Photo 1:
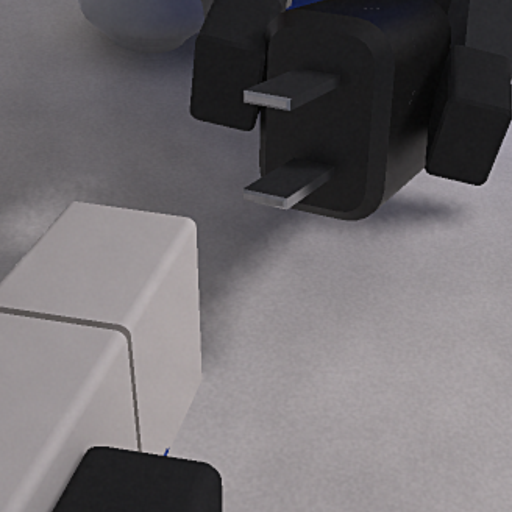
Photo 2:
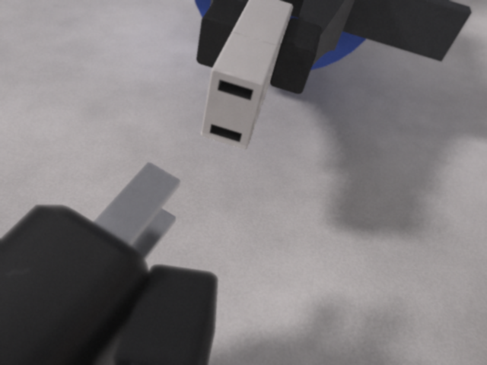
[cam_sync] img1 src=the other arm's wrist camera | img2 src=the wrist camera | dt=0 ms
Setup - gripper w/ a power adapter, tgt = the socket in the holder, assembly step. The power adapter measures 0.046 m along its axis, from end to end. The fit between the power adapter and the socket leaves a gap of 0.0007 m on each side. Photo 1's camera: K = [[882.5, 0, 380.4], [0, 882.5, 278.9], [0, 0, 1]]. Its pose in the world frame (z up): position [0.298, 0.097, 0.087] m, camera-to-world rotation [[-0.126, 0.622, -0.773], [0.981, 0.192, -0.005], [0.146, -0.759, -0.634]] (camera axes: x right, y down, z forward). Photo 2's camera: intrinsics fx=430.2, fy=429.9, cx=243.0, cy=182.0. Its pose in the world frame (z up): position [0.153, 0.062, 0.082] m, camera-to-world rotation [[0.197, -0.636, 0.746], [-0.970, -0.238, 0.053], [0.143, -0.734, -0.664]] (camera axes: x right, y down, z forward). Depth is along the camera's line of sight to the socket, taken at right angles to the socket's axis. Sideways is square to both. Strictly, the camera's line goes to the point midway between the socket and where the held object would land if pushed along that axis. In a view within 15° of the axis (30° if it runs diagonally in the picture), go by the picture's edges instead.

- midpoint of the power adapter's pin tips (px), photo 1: (264, 151)
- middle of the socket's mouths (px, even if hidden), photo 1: (140, 296)
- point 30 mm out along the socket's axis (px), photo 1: (225, 160)
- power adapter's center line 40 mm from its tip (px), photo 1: (379, 87)
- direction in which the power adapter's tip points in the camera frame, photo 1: [-0.35, 0.38, -0.85]
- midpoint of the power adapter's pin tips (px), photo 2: (163, 192)
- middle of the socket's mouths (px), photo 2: (230, 112)
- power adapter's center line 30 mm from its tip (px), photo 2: (38, 342)
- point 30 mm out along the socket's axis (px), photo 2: (189, 209)
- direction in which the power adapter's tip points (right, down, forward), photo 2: [0.48, -0.68, 0.56]
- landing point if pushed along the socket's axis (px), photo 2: (210, 98)
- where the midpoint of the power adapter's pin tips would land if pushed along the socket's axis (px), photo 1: (190, 286)
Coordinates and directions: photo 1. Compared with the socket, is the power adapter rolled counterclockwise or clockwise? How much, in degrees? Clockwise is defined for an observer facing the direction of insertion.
clockwise, 2°
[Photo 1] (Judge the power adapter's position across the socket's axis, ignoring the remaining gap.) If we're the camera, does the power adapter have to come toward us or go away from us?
away from us
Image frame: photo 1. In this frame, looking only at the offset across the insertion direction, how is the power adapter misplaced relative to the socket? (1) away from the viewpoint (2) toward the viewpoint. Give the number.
2
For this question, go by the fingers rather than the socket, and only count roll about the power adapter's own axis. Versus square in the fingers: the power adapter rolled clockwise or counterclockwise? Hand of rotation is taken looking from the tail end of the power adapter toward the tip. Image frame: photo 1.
clockwise
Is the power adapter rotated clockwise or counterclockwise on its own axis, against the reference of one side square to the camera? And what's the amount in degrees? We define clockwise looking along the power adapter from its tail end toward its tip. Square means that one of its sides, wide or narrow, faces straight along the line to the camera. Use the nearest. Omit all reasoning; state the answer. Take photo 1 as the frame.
counterclockwise, 35°
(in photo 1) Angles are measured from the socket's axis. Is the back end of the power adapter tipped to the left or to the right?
right
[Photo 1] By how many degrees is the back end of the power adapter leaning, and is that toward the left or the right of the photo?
16°, toward the right.
